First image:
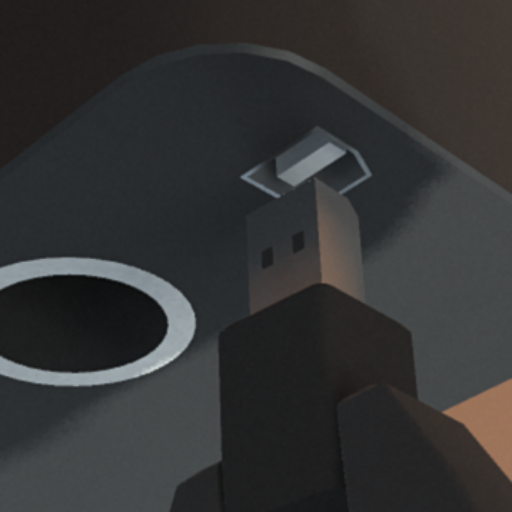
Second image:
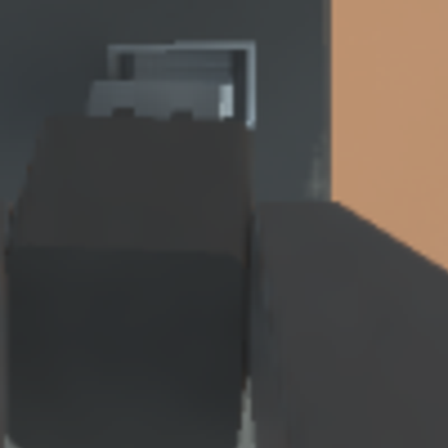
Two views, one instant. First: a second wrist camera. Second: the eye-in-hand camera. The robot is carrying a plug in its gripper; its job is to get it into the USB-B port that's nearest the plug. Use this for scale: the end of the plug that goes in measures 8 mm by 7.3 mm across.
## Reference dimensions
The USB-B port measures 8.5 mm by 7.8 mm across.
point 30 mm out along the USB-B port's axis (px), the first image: [343, 479]
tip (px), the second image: [157, 135]

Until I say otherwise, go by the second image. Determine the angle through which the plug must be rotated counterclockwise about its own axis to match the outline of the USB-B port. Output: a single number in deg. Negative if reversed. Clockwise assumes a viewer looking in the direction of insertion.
+2

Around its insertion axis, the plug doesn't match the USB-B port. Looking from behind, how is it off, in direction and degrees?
Clockwise by 2°
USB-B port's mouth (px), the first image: [312, 172]
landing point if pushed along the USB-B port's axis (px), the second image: [157, 118]
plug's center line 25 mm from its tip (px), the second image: [130, 313]
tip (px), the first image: [307, 211]

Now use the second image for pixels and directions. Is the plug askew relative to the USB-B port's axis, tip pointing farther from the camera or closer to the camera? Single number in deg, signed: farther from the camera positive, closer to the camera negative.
-1
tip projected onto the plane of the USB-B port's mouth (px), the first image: [304, 183]
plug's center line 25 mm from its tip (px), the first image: [324, 471]
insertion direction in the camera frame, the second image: [0.02, -0.18, 0.98]

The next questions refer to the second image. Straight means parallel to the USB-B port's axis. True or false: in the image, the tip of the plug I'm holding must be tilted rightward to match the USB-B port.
False

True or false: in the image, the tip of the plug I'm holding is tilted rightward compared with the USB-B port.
True
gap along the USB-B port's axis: 3.0 mm
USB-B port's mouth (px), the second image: [182, 106]

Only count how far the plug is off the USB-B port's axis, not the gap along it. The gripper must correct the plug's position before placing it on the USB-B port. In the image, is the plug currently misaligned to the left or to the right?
To the left

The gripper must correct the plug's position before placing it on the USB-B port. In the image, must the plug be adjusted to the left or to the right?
To the right
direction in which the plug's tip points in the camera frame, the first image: [-0.08, -0.89, 0.45]

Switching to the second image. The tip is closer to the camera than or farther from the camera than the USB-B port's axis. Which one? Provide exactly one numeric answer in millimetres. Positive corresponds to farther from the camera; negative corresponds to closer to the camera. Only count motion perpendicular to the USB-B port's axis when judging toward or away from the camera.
+0.8

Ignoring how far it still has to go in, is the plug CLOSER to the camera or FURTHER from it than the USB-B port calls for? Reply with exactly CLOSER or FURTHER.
FURTHER

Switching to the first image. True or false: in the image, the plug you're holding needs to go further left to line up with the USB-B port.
False

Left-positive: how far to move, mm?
-0.8 mm

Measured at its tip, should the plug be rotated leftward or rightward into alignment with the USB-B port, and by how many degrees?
Leftward, 2°

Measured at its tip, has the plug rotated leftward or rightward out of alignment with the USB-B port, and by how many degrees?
Rightward, 2°

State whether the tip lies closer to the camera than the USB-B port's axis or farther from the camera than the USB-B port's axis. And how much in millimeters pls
farther, 1.6 mm
